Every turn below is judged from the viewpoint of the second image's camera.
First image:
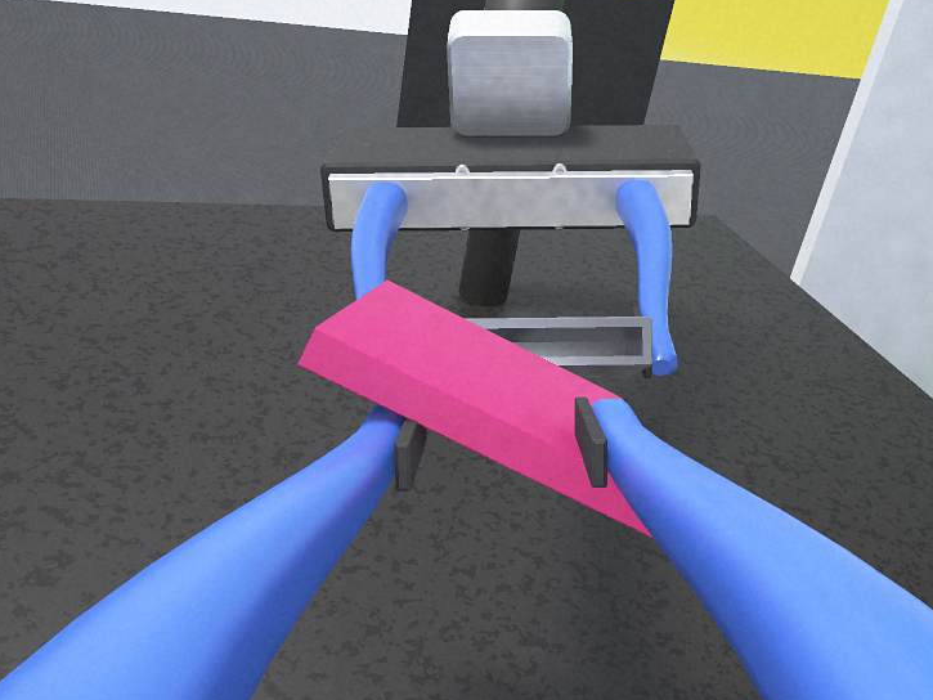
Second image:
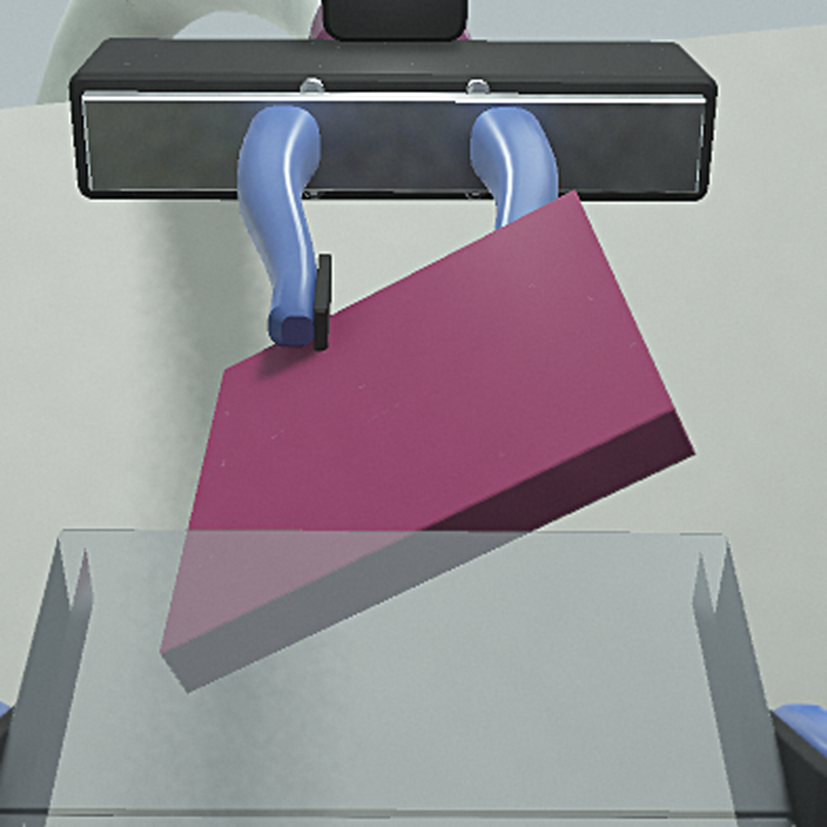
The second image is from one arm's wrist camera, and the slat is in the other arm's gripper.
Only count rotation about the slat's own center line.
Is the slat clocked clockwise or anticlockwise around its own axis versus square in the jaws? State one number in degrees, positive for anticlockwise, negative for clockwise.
28
